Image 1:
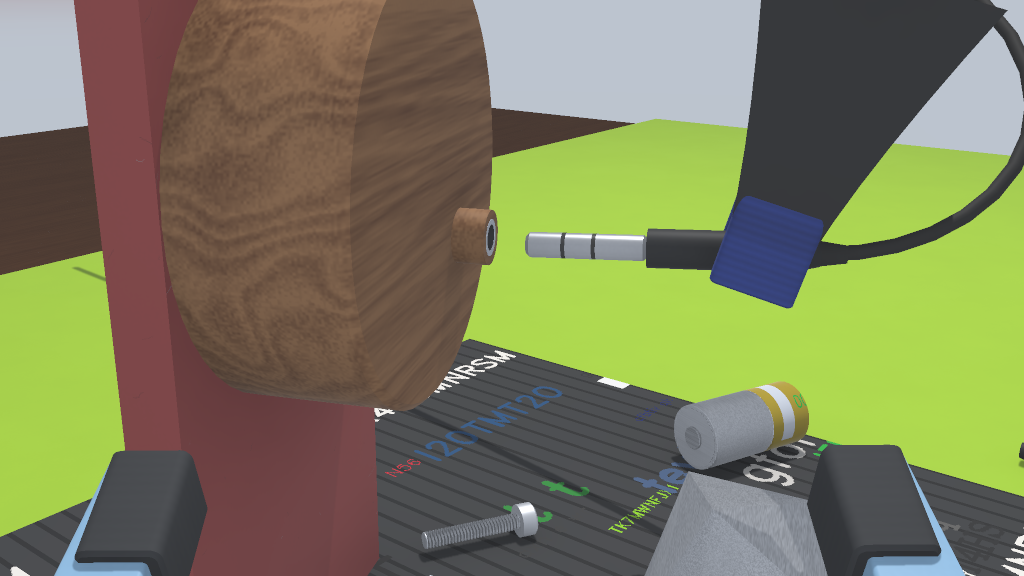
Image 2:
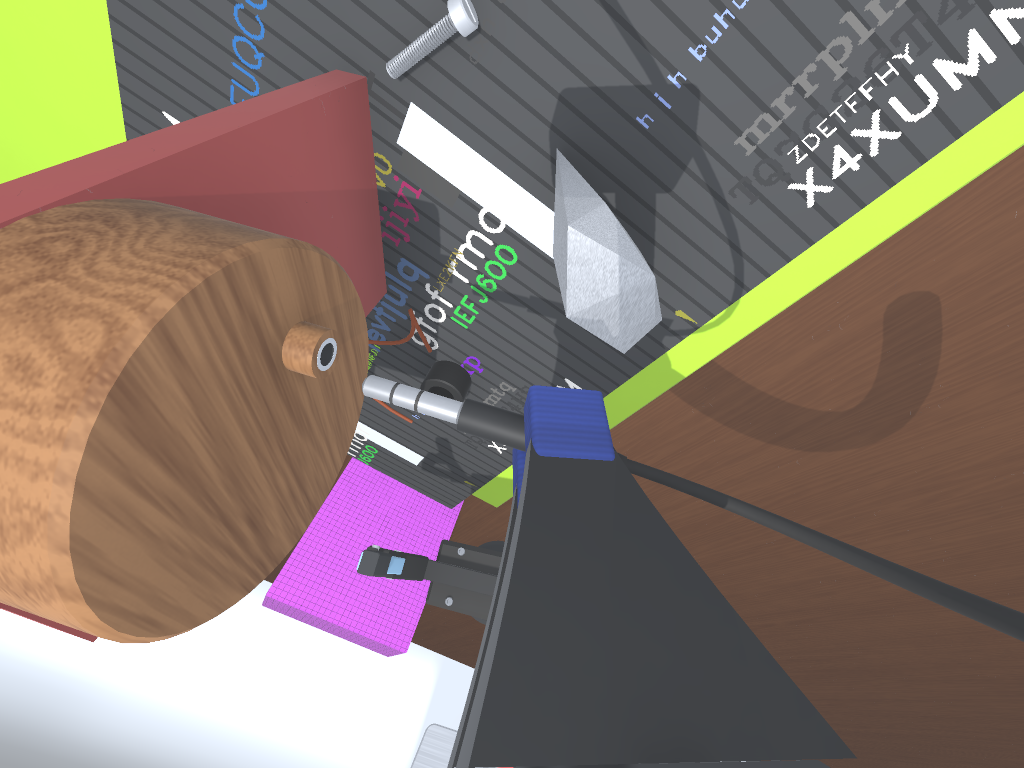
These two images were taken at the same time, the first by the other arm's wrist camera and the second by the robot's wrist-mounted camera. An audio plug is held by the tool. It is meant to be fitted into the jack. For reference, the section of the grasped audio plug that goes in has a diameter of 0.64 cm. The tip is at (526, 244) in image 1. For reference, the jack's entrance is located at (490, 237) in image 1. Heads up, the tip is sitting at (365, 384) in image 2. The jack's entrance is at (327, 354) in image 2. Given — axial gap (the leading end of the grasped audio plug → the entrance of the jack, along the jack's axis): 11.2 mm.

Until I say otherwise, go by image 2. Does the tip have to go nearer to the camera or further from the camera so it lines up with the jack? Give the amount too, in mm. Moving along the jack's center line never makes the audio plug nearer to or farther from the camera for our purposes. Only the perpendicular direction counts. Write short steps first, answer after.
Image 2: tip at (365, 384), jack at (327, 354)
Image 1: tip at (526, 244), jack at (490, 237)
Let g be the gap along the axis, d the offset away from image 2's camera, and s the offset downward in image 2
s ≈ 5.1 mm
In image 2 it looks 12.1 mm out along the axis: 0.88 g + 0.47 d - 0.01 s = 12.1
In image 1 it looks 1.0 mm across the axis (down is positive): 0.81 d - 0.59 s = 1.0
Solving: g = 11.2 mm, d = 4.9 mm
Answer: Nearer, 4.9 mm
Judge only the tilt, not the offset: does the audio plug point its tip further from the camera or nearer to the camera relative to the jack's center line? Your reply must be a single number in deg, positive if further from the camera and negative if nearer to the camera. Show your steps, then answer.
Tip at (365, 384)
30 mm back along its center line: (463, 414)
If it were straight, that would be at (464, 413)
The difference has a component of 0.8 px nearer to the camera
At about 0.58 px/mm, that's 0.8 / 0.58 = 1.4 mm
Its rear end leans asin(1.4 / 30) = 3° that way, so its tip points further from the camera
Answer: 3
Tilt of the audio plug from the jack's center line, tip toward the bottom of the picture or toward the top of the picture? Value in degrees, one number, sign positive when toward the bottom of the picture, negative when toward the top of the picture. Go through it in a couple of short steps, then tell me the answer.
Tip at (365, 384)
30 mm back along its center line: (463, 414)
If it were straight, that would be at (464, 413)
The difference has a component of 1.0 px toward the bottom of the picture
At about 3.54 px/mm, that's 1.0 / 3.54 = 0.3 mm
Its rear end leans asin(0.3 / 30) = 1° that way, so its tip points toward the top of the picture
Answer: -1
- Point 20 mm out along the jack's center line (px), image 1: (566, 243)
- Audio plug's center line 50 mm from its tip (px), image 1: (731, 250)
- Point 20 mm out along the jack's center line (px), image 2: (394, 374)
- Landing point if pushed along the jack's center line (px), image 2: (329, 373)
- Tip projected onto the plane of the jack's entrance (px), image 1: (483, 241)
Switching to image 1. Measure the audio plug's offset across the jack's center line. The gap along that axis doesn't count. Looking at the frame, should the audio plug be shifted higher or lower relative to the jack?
Higher
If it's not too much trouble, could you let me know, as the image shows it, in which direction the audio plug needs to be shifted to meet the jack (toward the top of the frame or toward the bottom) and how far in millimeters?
Toward the top of the frame, 1.0 mm
